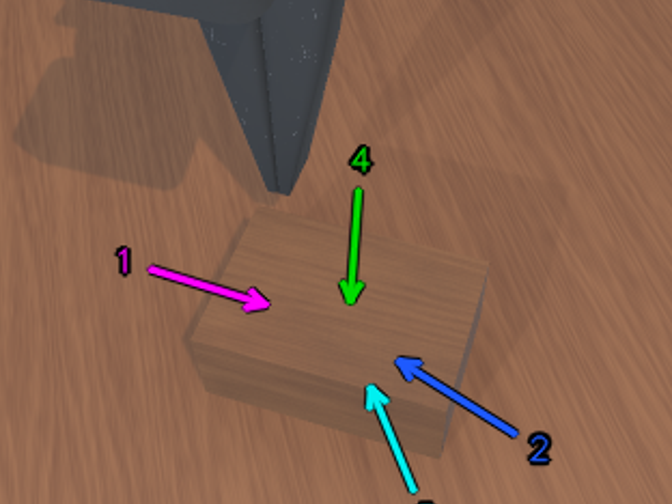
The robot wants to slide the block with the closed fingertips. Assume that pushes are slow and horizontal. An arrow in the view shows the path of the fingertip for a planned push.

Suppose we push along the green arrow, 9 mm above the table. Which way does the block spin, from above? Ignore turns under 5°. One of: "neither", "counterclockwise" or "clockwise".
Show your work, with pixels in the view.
The push goes from (358, 190) to (350, 300).
In the view, it goes mostly down.
The center of mass is at (345, 327). Projected to the push's height, it's at (345, 337).
The push's line passes through the center of mass.
Pushing down, through the center of mass, slides it with almost no turn.
Answer: neither
